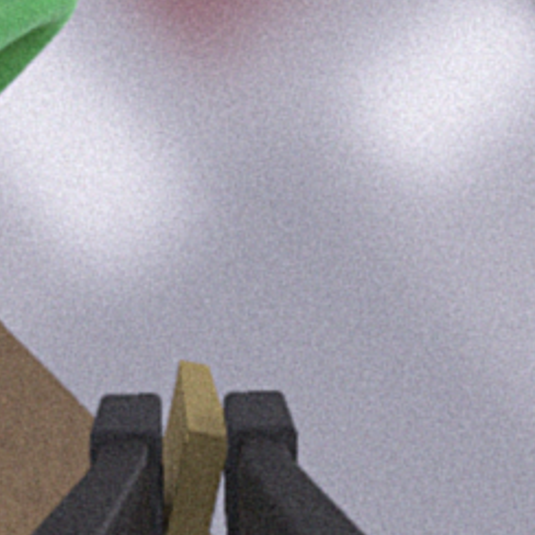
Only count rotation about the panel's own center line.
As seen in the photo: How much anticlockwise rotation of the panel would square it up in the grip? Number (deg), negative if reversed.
+13
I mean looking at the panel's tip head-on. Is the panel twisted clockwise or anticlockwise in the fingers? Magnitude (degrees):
13° anticlockwise
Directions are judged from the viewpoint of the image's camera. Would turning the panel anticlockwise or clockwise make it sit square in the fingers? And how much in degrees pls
13° anticlockwise
